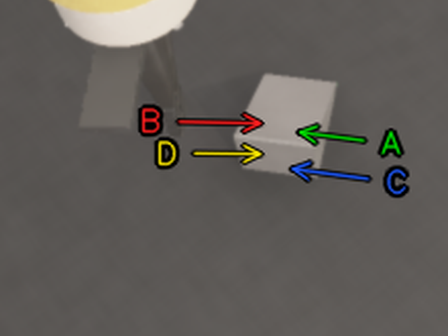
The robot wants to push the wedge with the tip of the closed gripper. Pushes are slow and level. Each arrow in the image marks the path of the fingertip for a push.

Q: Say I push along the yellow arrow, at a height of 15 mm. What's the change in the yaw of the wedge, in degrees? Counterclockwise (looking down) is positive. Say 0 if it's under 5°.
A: 15

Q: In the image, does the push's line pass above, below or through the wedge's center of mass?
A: Below it

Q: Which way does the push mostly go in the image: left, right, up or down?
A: right

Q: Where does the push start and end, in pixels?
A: From [194, 153] to [260, 154]
